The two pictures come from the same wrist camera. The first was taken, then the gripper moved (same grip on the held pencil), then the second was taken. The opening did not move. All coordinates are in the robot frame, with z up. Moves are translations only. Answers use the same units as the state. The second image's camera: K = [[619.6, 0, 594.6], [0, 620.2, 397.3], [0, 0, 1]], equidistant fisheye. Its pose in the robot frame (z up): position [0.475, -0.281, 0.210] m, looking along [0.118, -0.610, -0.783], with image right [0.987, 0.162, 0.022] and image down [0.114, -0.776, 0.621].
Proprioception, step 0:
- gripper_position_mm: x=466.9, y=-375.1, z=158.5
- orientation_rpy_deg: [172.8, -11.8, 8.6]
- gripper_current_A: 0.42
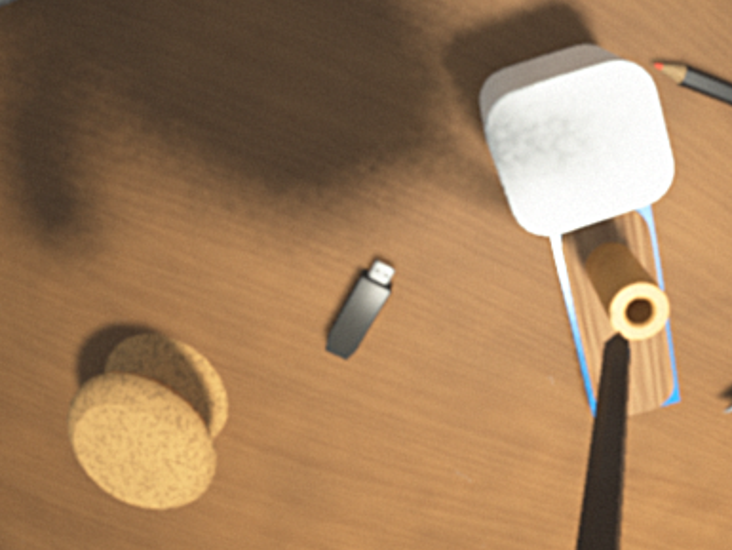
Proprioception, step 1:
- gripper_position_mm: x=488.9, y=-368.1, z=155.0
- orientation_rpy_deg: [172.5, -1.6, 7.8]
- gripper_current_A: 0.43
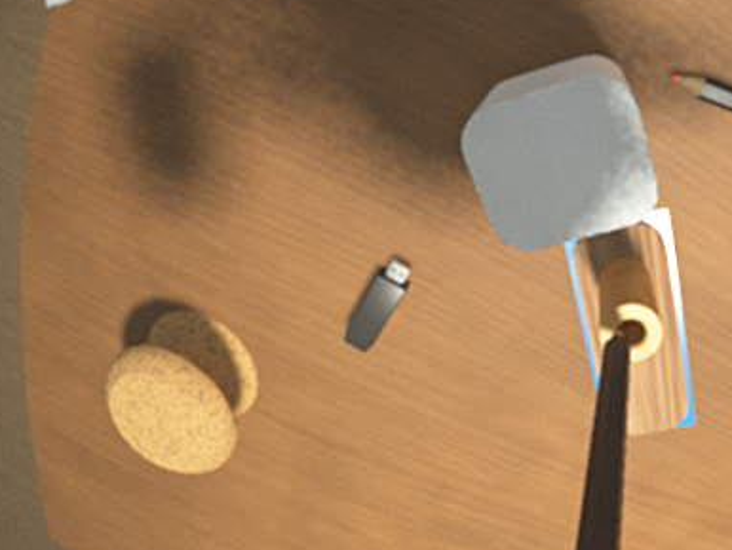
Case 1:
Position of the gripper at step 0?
x=466.9, y=-375.1, z=158.5
